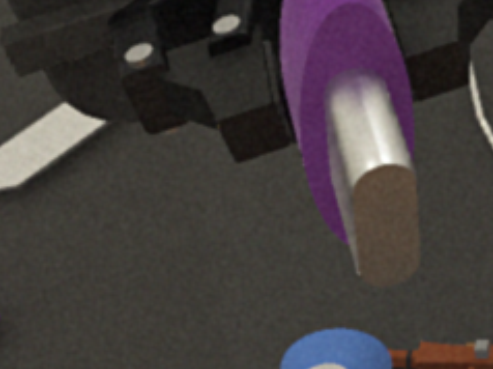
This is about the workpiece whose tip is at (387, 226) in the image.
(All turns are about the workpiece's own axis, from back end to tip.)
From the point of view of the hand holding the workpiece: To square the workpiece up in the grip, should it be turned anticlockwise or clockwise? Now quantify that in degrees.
Clockwise, 12°
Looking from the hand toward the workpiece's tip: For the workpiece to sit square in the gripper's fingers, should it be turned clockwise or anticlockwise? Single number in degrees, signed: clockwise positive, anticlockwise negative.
12
